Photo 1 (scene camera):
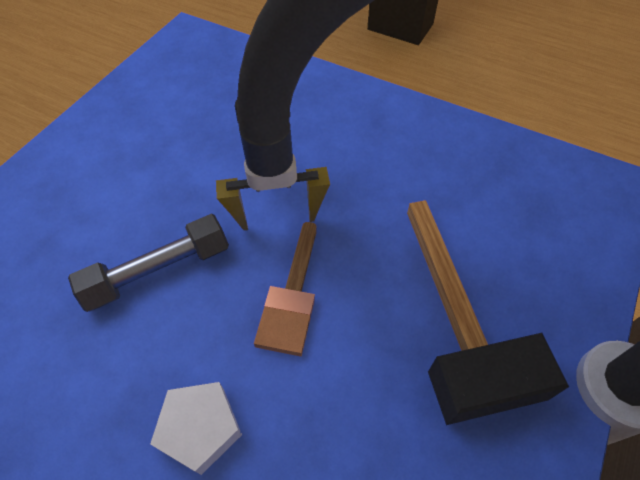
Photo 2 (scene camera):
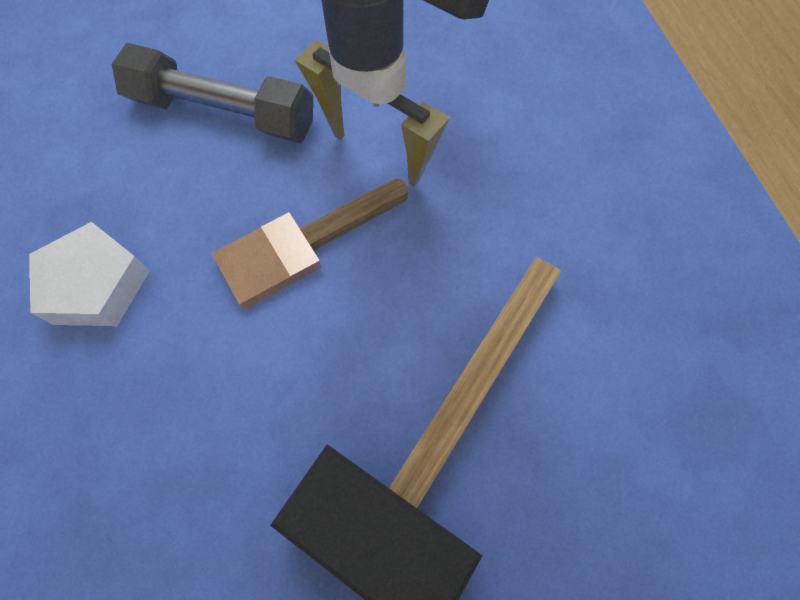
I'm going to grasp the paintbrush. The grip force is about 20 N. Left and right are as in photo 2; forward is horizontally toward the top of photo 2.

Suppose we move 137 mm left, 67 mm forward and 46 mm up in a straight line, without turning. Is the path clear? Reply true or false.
false
